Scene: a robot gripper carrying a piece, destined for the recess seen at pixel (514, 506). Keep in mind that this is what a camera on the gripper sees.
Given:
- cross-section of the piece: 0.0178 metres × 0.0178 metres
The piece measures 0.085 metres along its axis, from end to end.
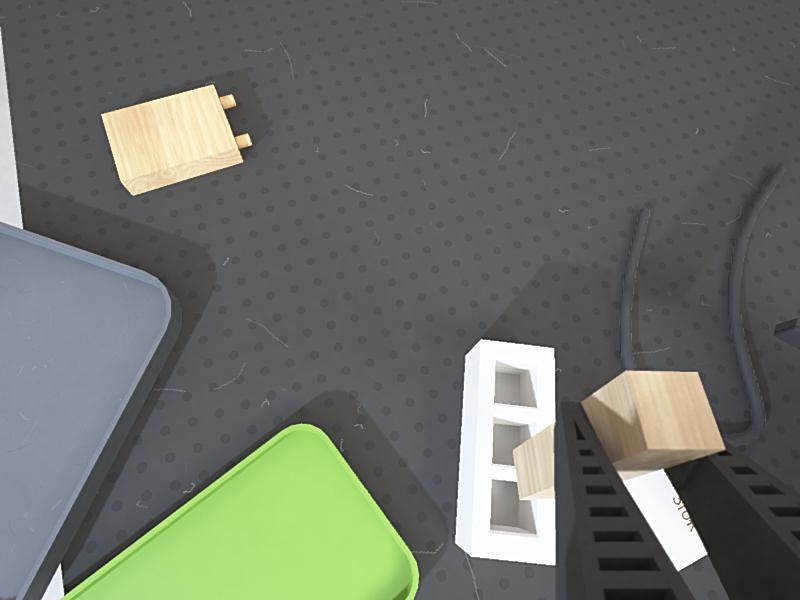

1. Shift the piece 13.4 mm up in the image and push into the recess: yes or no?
No. That move goes the wrong way. Swing the piece's back end 11° down in the image, pivoting on its tip. Turn it 6° clockwise, as seen from its back end. Move the piece 13.4 mm down in the image. Then guide it straight in.
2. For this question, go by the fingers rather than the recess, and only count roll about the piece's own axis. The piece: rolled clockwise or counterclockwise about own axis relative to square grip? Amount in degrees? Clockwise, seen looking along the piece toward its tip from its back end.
1° counterclockwise
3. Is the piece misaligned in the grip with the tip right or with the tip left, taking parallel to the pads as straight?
Left
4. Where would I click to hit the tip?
x=538, y=474
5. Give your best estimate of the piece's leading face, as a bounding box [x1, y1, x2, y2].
[512, 450, 565, 499]
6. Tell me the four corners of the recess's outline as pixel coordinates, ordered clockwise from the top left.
x=492, y=478, x=538, y=483, x=538, y=535, x=490, y=530
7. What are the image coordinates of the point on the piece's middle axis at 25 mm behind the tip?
x=565, y=461
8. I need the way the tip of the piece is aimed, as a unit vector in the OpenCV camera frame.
[-0.10, 0.50, 0.86]
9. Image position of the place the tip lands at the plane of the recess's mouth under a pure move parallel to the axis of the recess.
x=516, y=473
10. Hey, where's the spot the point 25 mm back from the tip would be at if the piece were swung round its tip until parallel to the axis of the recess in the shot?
x=565, y=475
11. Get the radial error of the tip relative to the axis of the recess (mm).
13.4
